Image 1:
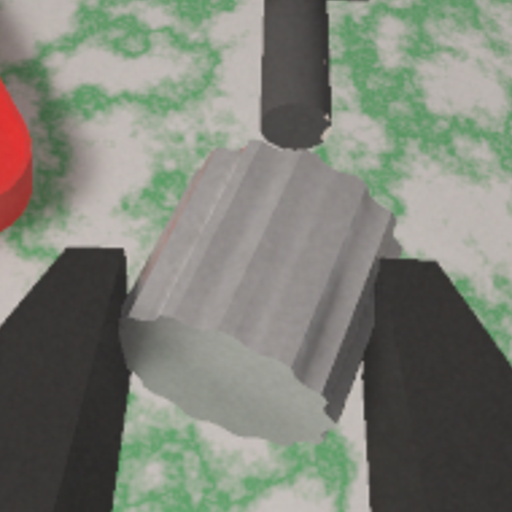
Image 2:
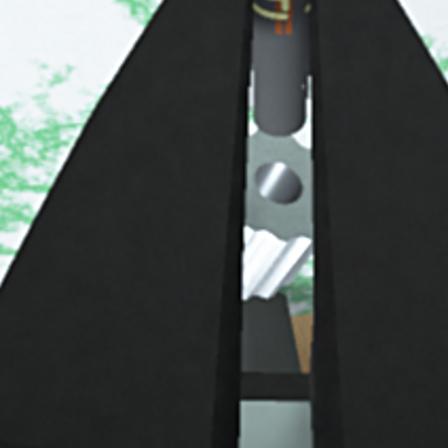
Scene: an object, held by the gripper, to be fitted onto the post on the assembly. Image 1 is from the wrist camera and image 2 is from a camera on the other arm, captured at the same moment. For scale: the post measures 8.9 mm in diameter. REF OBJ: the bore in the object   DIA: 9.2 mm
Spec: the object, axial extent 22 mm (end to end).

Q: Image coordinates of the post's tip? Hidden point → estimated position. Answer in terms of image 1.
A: (295, 127)
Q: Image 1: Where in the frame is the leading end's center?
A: (296, 218)
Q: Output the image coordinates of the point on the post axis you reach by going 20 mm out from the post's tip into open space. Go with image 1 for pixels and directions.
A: (295, 264)
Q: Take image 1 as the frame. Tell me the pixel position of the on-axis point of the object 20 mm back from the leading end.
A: (227, 369)
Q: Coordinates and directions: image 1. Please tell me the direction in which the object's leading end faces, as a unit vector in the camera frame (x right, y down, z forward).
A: [0.38, -0.80, 0.48]
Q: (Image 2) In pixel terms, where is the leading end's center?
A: (279, 183)
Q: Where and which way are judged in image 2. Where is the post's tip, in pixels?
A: (280, 117)
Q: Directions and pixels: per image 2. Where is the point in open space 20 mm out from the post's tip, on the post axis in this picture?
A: (279, 192)
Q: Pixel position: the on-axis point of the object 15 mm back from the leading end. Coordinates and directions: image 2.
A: (251, 227)
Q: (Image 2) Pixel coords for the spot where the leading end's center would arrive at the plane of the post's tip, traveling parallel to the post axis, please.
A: (279, 125)
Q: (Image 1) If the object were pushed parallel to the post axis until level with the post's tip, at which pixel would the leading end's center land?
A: (296, 117)
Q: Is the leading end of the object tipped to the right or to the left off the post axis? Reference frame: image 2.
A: right
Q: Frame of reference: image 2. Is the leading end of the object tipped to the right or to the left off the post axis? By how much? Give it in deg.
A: right, 20°
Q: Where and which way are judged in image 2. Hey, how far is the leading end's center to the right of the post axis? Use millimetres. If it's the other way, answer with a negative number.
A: 0
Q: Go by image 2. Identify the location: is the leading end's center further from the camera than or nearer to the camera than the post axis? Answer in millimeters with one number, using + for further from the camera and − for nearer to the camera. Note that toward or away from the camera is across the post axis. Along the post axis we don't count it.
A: -2
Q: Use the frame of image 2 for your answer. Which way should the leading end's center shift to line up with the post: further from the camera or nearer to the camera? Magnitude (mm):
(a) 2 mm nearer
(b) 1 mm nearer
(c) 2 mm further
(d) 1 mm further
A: c
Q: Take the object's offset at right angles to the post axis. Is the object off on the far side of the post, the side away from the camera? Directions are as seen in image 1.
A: No
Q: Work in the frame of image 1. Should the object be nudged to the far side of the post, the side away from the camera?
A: Yes
